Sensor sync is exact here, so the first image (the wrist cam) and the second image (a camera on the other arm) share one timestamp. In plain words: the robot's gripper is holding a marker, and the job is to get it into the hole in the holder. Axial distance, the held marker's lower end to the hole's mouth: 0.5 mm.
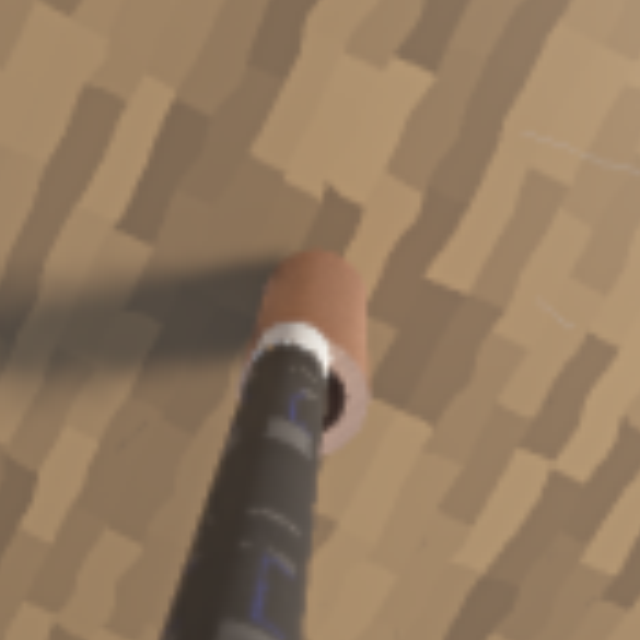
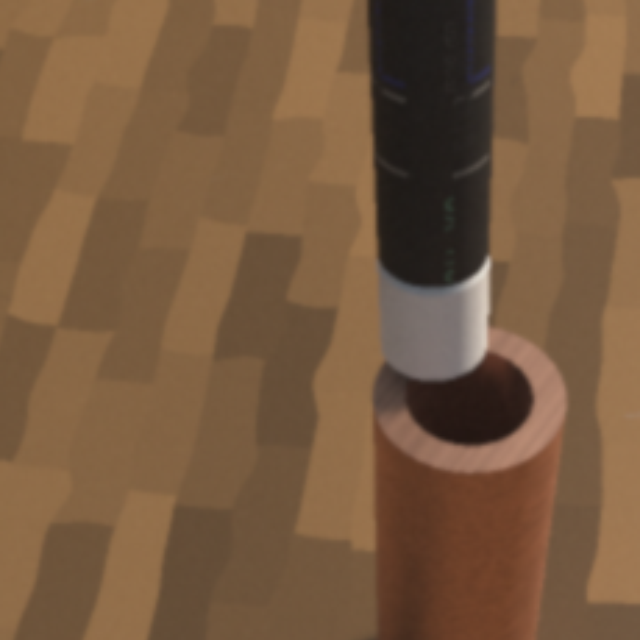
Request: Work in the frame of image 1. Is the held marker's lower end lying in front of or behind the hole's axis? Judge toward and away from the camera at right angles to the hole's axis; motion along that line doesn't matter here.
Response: In front
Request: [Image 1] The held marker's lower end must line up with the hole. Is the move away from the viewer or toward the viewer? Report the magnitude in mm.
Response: 6.6 mm away
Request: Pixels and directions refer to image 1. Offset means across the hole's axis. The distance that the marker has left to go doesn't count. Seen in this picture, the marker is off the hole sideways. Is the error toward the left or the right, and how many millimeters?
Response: Toward the left, 2.4 mm
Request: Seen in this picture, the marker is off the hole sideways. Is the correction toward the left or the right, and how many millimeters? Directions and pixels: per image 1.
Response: Toward the right, 2.4 mm
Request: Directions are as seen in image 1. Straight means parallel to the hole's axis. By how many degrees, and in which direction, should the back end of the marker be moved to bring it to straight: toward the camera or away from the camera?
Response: 4°, away from the camera
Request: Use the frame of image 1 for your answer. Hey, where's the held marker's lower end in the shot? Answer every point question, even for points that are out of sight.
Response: [292, 356]
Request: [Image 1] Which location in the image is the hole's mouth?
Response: [302, 398]
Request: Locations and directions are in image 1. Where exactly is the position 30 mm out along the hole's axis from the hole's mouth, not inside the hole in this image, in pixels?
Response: [291, 478]
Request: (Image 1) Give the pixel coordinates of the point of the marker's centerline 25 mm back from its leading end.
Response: [282, 404]
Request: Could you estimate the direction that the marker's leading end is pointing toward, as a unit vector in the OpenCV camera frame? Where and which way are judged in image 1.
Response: [0.01, -0.05, 1.00]
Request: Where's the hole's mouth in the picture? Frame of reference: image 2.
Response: [469, 396]
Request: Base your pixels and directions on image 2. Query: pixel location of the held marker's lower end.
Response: [433, 349]
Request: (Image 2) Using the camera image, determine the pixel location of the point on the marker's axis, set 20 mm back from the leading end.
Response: [432, 194]
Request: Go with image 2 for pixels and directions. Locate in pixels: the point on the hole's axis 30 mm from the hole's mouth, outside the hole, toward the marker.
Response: [482, 168]
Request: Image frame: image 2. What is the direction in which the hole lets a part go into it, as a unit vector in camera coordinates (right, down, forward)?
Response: [0.00, 0.56, 0.83]
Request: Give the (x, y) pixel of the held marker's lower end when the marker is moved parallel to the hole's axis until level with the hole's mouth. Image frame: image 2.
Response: [433, 353]
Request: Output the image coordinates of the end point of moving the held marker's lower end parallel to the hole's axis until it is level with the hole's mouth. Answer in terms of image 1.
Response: [293, 355]
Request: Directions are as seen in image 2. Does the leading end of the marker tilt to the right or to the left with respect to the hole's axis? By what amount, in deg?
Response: 1° right
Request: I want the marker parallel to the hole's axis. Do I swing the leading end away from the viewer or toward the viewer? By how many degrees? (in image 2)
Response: 4° away
